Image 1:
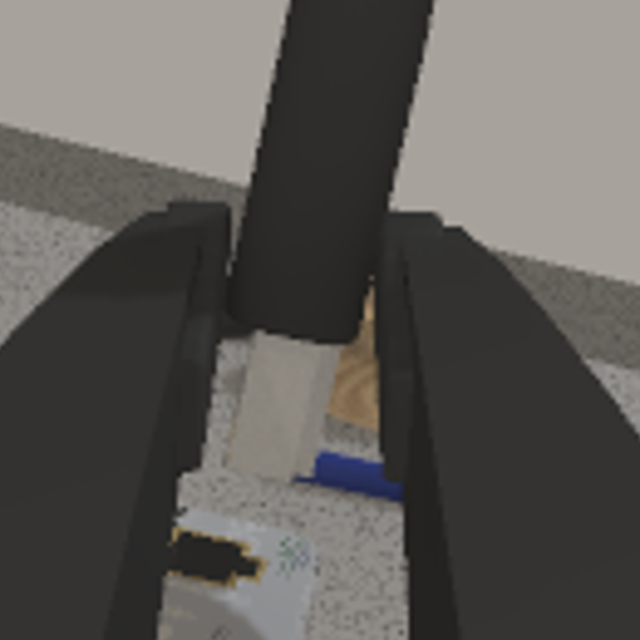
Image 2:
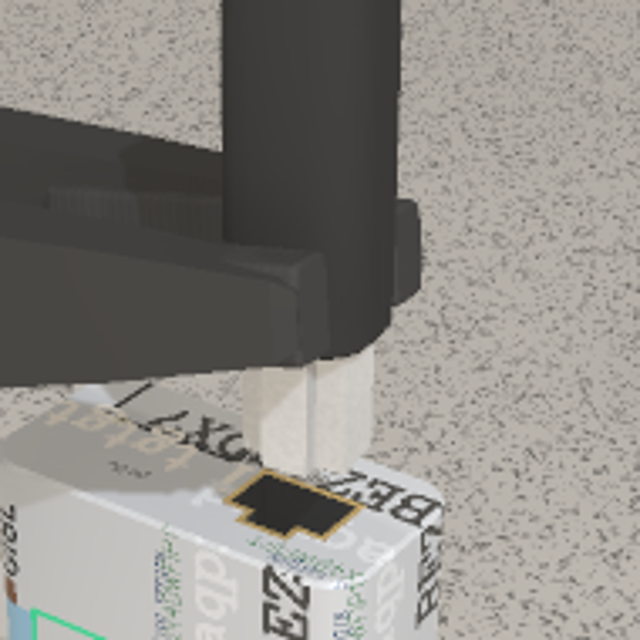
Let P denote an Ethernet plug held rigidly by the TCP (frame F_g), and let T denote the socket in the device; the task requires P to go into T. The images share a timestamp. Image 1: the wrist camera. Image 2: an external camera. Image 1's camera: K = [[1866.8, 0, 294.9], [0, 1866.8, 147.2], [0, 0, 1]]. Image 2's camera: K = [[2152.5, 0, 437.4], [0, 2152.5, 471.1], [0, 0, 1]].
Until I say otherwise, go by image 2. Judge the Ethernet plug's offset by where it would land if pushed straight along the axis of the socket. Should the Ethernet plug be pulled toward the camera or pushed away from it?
pushed

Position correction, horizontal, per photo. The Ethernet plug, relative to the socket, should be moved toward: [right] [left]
Left

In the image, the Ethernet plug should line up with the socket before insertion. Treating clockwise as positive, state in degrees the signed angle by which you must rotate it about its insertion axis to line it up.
+7.1°

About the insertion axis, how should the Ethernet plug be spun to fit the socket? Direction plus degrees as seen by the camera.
CW 7.1°

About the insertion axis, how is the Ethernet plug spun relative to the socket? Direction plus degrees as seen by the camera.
CCW 7.1°
